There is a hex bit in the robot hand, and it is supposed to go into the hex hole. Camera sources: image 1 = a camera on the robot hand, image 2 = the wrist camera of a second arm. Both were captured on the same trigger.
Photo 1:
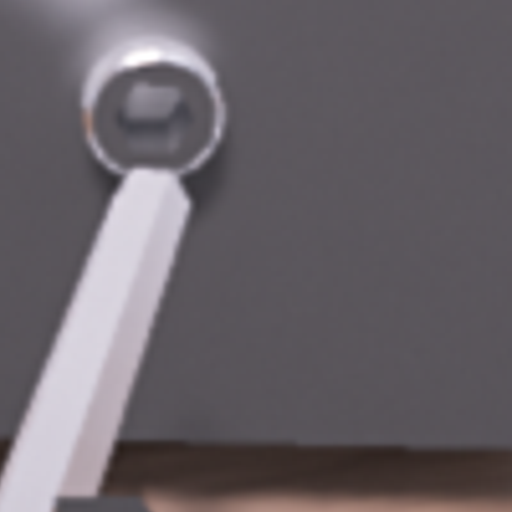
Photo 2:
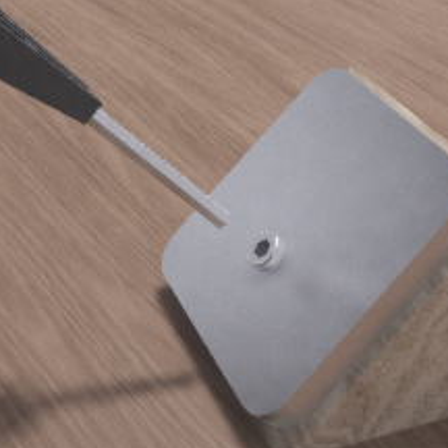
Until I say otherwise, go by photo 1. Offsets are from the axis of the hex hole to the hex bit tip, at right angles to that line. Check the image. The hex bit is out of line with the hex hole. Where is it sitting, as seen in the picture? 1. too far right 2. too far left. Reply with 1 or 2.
2
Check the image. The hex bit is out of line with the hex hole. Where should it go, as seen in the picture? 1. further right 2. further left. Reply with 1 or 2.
1
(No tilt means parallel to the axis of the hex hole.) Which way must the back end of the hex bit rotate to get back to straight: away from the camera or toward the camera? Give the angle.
Away from the camera, 3.8°
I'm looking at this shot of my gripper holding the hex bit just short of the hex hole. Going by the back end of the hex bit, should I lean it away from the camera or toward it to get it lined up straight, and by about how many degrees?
Away from the camera, 3.8°
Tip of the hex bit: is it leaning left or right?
Right.
